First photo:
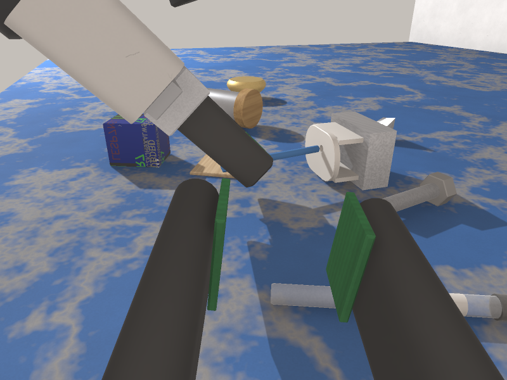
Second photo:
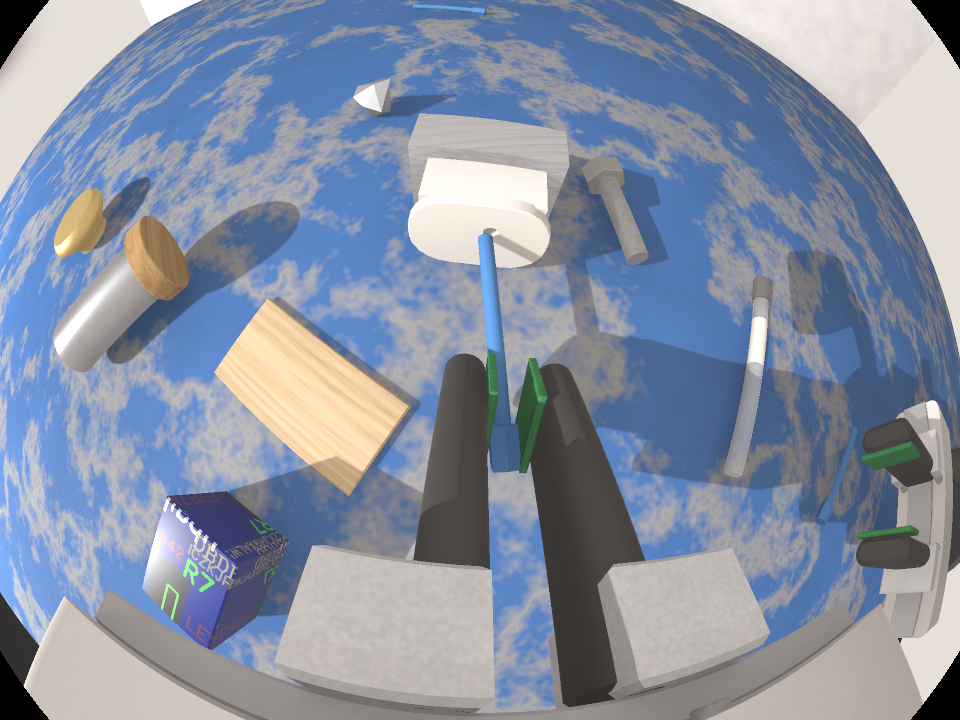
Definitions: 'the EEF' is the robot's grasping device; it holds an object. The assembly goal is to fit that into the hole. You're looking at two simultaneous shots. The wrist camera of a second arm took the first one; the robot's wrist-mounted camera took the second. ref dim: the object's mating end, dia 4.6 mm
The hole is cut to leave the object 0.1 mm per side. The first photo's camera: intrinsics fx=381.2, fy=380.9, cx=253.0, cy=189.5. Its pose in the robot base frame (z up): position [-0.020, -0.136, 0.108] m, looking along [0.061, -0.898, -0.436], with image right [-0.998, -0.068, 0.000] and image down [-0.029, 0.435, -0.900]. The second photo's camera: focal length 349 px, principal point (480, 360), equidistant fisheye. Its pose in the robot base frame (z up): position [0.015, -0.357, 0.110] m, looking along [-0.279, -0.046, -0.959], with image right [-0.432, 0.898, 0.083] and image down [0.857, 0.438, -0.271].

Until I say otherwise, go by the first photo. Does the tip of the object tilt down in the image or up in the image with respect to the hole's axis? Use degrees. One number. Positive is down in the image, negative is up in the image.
-4
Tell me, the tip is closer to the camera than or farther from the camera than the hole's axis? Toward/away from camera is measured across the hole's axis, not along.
Farther
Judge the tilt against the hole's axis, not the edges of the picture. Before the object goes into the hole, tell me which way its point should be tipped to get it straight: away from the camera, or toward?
Toward
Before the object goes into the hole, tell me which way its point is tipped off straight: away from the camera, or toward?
Away
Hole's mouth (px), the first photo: (321, 148)
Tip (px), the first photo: (318, 148)
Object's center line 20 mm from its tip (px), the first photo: (291, 153)
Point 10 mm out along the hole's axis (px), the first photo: (307, 150)
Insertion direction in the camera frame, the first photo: [0.96, -0.13, 0.26]
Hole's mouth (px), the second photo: (490, 232)
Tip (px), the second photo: (485, 236)
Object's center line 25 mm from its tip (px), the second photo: (492, 311)
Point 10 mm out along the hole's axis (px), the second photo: (488, 259)
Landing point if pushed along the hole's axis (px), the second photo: (485, 232)
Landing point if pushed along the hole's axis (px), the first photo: (320, 148)
